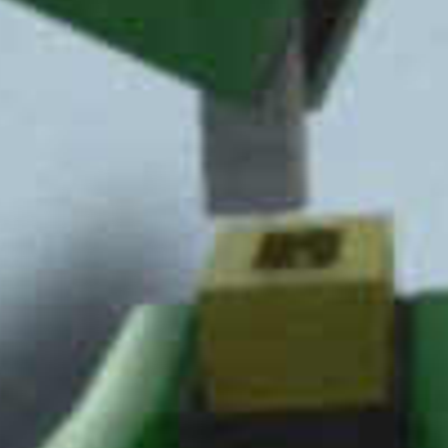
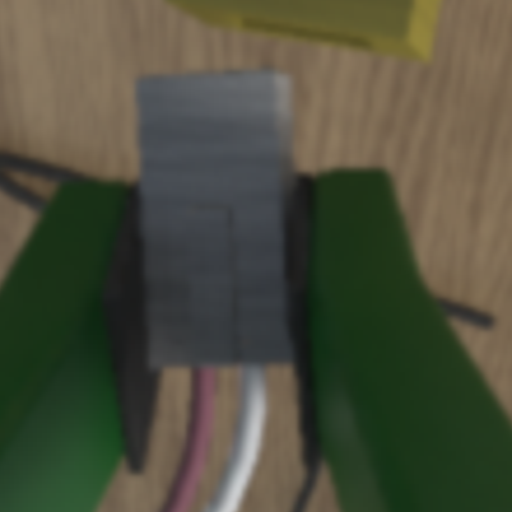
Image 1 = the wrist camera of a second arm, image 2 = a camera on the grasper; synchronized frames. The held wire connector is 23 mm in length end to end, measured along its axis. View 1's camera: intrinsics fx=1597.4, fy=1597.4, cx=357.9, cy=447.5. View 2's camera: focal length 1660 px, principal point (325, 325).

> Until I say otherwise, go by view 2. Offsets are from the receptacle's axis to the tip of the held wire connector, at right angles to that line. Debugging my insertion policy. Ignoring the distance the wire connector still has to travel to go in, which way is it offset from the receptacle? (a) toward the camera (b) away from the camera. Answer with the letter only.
a
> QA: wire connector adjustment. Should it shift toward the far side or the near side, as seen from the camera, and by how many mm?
Far side, 1 mm
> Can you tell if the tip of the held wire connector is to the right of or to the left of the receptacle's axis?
left
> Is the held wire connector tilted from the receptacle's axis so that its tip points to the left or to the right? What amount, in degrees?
left, 13°
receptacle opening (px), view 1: (298, 248)
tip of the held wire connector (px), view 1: (258, 214)
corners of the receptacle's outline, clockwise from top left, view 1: (263, 231), (344, 227), (336, 267), (248, 271)
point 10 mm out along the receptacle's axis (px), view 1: (287, 129)
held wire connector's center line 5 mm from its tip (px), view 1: (256, 149)
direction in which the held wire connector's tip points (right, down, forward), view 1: [0.03, 0.98, 0.18]
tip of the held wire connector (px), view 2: (213, 75)
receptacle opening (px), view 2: (301, 32)
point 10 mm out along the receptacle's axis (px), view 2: (279, 153)
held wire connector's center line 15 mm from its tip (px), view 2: (223, 259)
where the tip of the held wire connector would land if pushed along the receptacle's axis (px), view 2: (224, 17)
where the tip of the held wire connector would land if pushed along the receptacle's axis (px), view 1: (264, 271)
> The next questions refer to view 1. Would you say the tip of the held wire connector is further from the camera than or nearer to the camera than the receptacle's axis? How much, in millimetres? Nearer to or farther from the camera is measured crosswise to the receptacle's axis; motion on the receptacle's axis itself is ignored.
nearer, 6 mm
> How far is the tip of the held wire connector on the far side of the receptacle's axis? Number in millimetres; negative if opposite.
-6
